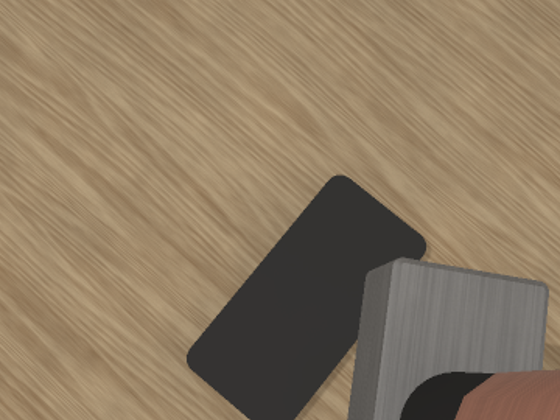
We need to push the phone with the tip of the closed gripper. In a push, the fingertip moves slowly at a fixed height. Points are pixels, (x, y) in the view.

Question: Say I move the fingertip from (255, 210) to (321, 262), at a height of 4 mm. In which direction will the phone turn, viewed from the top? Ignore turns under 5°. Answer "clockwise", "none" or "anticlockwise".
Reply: clockwise
